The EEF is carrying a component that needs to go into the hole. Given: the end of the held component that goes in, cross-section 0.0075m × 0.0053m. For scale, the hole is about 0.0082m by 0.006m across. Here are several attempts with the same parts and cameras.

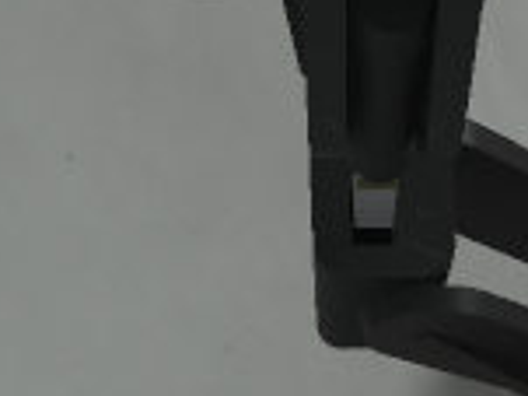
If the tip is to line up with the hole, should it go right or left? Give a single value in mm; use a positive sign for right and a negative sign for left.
0.0

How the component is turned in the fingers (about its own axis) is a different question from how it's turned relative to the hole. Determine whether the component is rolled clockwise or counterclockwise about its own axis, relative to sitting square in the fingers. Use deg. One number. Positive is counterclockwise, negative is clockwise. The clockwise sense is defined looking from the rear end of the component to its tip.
0

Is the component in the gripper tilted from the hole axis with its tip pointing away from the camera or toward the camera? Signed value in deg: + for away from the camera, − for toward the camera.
0
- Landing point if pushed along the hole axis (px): [370, 216]

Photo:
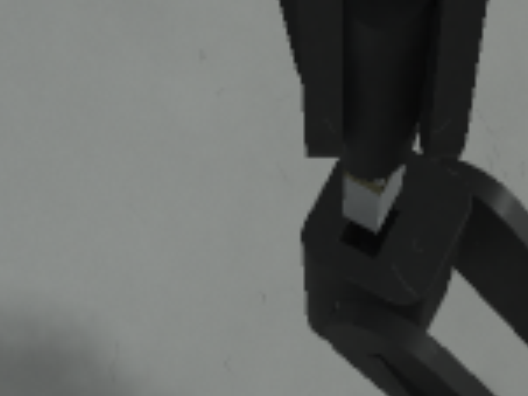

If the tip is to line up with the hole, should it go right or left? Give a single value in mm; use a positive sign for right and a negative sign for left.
-0.1

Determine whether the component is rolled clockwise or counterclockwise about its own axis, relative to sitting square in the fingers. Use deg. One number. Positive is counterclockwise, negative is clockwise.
-29

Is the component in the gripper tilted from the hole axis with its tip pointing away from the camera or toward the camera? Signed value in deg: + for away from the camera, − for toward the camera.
0
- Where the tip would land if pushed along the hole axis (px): [370, 225]

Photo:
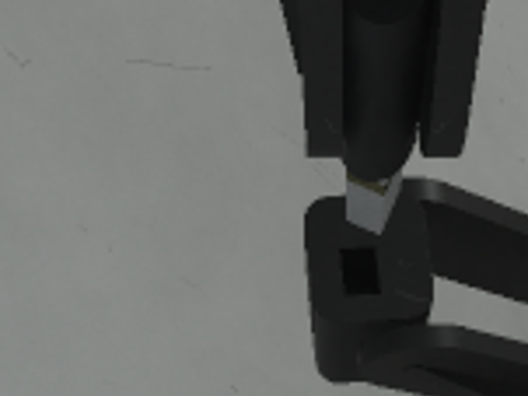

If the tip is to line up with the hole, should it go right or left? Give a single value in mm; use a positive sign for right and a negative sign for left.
-1.3

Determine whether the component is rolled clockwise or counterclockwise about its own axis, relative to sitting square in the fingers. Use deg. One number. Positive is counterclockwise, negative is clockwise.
-25

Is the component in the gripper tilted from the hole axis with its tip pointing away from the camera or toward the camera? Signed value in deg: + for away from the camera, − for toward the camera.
0
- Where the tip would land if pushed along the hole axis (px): [366, 288]

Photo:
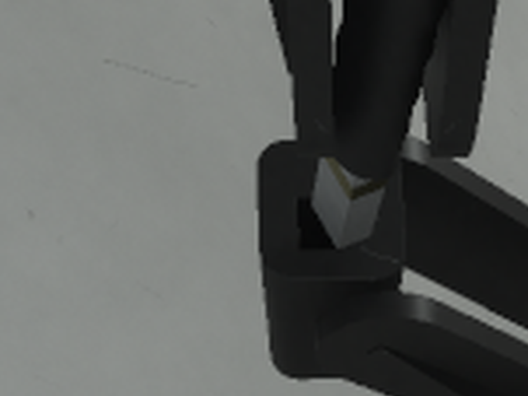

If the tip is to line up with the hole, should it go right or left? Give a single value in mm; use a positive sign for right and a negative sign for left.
-3.0

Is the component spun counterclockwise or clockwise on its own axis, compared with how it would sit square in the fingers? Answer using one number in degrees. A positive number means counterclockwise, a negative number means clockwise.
27

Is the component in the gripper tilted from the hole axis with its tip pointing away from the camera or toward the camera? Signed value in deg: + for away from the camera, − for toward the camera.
-1
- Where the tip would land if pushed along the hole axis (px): [340, 234]

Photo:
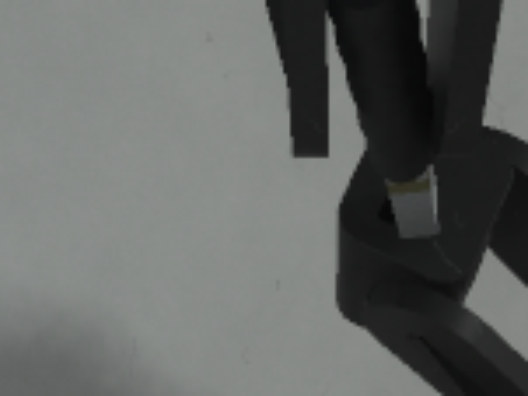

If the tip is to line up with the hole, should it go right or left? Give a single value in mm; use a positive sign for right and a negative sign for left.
-1.8

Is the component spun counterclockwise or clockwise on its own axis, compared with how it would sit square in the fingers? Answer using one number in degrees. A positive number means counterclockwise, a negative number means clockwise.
-1

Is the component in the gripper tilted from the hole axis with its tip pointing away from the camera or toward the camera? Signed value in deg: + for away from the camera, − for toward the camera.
-3
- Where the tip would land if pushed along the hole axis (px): [418, 217]

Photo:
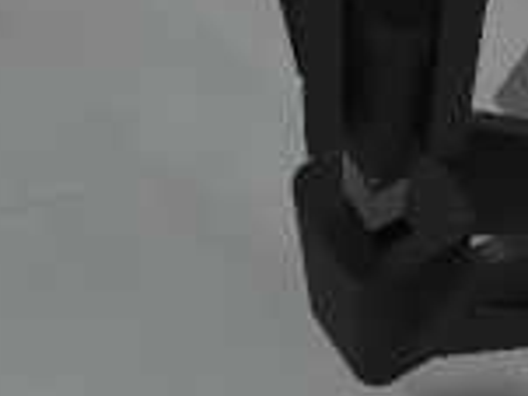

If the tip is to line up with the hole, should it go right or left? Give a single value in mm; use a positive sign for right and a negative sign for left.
1.2

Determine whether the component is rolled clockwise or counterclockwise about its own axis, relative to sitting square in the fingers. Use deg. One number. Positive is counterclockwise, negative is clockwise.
28

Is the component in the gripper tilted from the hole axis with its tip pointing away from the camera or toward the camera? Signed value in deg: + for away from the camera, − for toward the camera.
9
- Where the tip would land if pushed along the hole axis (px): [372, 205]

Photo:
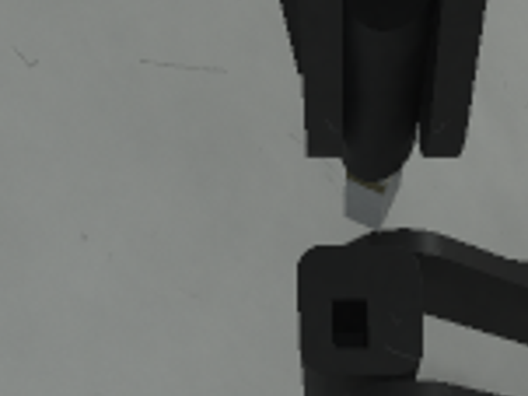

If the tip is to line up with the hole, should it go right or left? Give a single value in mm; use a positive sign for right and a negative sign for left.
-2.0

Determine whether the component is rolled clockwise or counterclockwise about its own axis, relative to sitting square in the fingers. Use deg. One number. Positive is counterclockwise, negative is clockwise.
-25

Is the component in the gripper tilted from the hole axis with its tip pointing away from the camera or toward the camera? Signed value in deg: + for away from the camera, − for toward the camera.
-1
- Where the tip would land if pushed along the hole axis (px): [365, 277]

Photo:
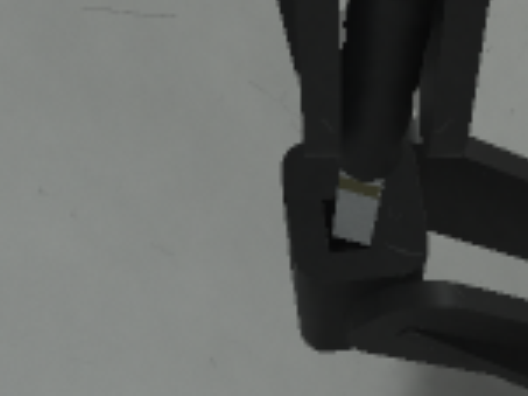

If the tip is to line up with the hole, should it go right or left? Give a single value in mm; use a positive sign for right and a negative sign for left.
-1.5

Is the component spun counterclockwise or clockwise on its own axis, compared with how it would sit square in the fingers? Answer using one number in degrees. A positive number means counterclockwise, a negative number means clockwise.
-14

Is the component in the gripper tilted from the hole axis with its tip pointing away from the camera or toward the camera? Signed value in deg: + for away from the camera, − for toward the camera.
-7
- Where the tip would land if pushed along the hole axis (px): [354, 253]
